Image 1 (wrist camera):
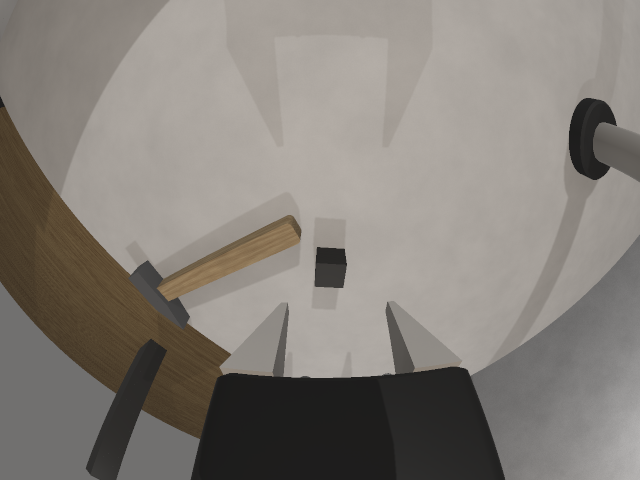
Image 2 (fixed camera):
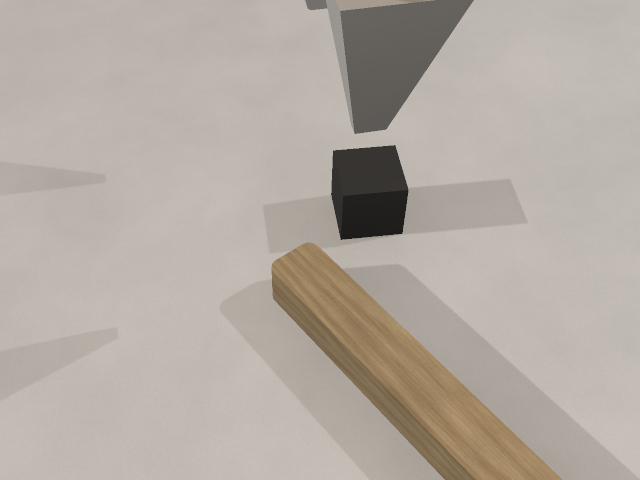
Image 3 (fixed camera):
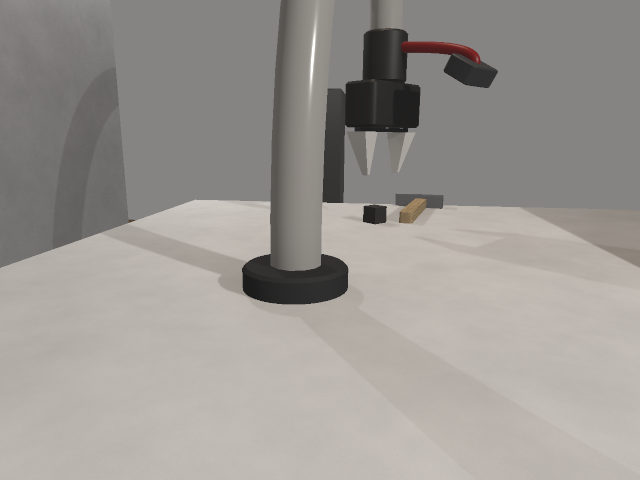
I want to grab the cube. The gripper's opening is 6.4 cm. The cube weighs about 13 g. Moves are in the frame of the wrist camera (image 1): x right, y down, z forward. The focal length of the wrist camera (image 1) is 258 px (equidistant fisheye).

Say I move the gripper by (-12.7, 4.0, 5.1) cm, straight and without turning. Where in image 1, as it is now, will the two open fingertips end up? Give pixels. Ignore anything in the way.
(169, 324) and (227, 331)

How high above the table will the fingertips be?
4.9 cm

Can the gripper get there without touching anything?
Yes
